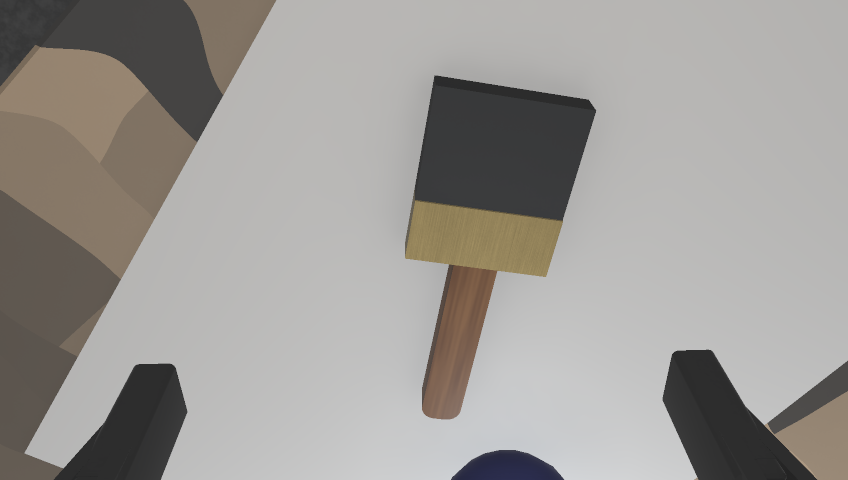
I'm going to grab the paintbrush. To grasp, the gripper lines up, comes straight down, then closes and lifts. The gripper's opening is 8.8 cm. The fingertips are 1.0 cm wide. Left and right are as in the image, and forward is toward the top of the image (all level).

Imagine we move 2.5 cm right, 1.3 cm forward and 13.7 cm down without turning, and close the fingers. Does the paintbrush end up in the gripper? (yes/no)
no

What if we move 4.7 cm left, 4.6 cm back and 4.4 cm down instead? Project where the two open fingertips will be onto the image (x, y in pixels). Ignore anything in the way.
(87, 402) and (411, 394)

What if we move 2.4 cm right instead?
(317, 386) and (799, 374)

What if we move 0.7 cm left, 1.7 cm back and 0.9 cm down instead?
(177, 418) and (603, 407)

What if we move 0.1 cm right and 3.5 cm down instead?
(231, 279) and (618, 270)

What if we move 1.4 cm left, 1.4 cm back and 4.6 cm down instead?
(190, 303) and (541, 294)

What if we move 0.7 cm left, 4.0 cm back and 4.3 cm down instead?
(230, 388) and (559, 379)
